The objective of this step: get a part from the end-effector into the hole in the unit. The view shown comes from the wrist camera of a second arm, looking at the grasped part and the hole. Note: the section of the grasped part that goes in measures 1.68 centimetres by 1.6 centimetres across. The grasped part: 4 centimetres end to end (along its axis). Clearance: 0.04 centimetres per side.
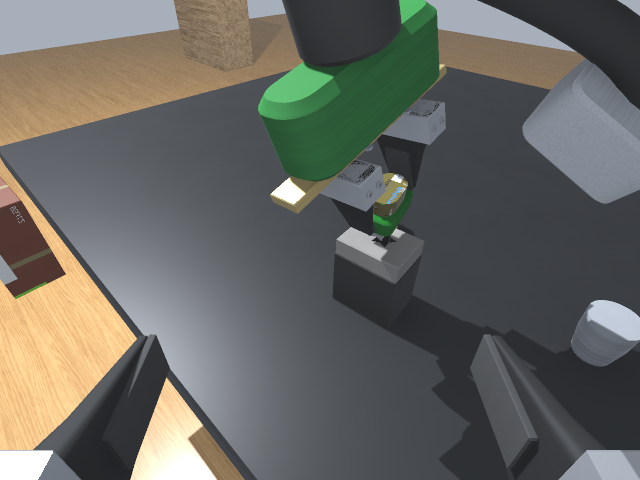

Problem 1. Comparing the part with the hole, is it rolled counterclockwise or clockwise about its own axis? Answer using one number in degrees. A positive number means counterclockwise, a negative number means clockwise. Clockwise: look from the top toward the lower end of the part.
8

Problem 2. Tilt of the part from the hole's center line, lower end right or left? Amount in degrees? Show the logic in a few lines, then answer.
Lower end at [379, 232]
30 mm back along its center line: [386, 200]
If it were straight, that would be at [384, 196]
The difference has a component of 2.3 px right
At about 1.55 px/mm, that's 2.3 / 1.55 = 1.5 mm
Its top leans asin(1.5 / 30) = 3° that way, so its lower end points left
Answer: 3° left

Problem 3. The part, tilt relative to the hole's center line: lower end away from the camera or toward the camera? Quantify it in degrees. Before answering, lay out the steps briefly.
If it were straight, the part would be seen about 52° from end-on
It's seen about 45° from end-on
Its top leans 52 - 45 = 7° toward the camera, so its lower end points away from the camera
Answer: 7° away
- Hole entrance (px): [383, 238]
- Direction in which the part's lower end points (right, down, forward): [-0.03, 0.68, 0.73]
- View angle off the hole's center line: 51°
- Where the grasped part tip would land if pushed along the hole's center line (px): [378, 238]
